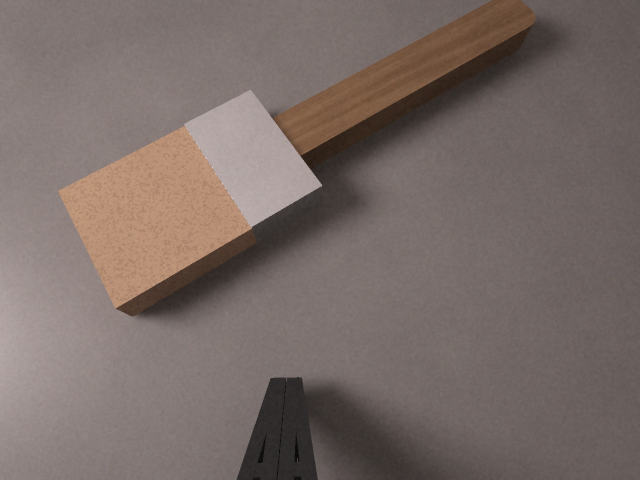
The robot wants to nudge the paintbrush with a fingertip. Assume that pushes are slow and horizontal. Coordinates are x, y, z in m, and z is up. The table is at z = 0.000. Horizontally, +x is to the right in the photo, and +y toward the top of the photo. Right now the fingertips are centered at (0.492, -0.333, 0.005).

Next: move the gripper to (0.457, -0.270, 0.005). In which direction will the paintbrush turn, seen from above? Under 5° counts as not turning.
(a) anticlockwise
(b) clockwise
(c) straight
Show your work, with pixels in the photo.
The push goes from (286, 386) to (189, 188).
In the photo, it goes mostly up.
The center of mass is at (288, 145).
The push's line passes left of the center of mass.
Pushing up, left of the center of mass, turns it clockwise.
Answer: b
